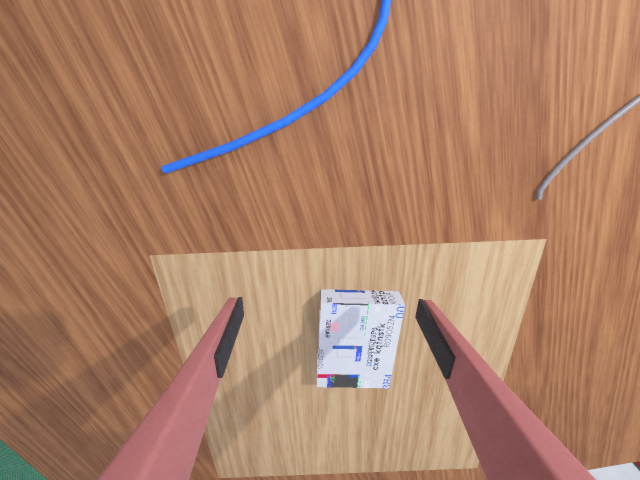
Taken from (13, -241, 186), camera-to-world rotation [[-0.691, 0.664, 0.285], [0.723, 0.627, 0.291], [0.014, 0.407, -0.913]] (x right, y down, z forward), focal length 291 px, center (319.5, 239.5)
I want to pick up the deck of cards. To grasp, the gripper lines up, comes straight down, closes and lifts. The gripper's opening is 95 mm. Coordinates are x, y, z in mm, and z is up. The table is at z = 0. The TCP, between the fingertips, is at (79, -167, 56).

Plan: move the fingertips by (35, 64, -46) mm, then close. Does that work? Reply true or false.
true
